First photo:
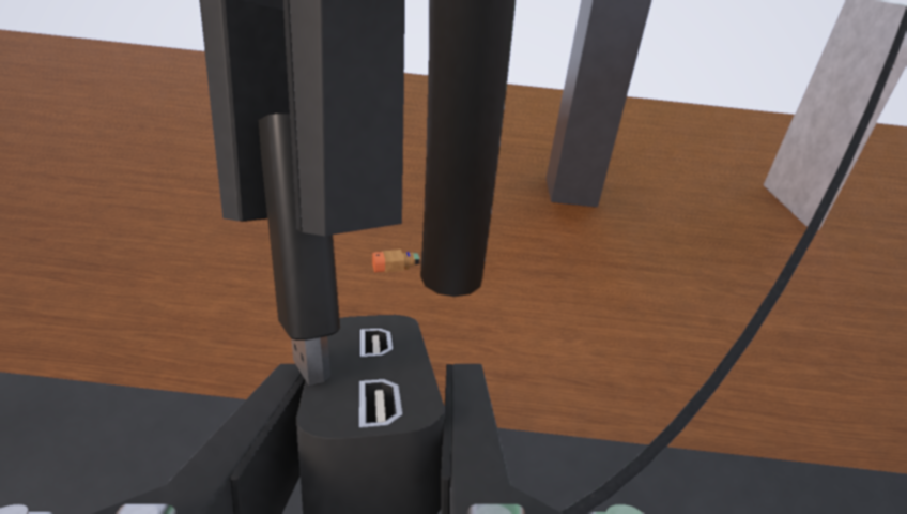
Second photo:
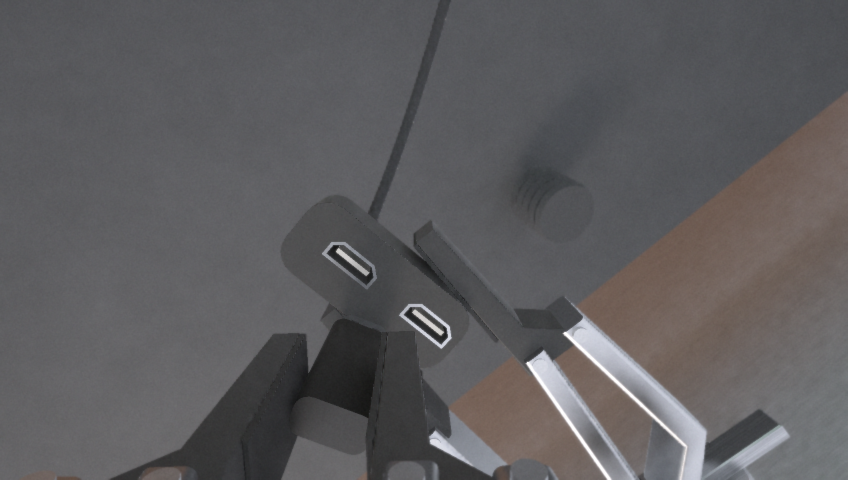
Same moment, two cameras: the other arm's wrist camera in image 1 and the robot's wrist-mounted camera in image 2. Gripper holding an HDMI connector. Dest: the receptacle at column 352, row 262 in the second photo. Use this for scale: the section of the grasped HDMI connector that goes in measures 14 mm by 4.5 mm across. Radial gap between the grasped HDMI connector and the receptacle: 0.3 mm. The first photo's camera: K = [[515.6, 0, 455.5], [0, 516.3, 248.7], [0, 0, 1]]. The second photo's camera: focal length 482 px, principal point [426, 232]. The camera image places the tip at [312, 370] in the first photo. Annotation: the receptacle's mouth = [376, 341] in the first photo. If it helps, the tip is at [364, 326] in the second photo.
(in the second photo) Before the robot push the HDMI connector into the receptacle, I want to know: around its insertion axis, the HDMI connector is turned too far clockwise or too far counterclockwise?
Too far counterclockwise
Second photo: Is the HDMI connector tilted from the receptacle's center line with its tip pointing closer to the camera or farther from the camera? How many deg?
closer, 1°
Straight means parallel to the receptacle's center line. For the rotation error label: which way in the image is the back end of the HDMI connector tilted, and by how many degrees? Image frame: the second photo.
Left, 2°
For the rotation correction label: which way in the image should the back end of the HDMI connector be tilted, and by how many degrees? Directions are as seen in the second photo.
Right, 2°
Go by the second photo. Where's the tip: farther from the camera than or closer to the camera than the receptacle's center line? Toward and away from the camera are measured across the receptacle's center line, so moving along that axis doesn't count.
farther
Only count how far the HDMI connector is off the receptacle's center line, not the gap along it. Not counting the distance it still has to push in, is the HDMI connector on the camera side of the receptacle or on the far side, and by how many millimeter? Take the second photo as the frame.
On the far side, 17.1 mm.
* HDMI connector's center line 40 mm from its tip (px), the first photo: [293, 161]
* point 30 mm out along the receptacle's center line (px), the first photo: [372, 208]
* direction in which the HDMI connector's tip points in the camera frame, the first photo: [0.04, 0.98, 0.18]
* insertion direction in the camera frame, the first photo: [0.00, 0.98, 0.19]
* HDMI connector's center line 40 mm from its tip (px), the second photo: [338, 404]
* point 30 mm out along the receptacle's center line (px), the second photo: [335, 298]
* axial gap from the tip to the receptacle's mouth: 0.4 mm
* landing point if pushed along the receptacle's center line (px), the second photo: [364, 326]
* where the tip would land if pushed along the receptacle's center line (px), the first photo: [312, 372]
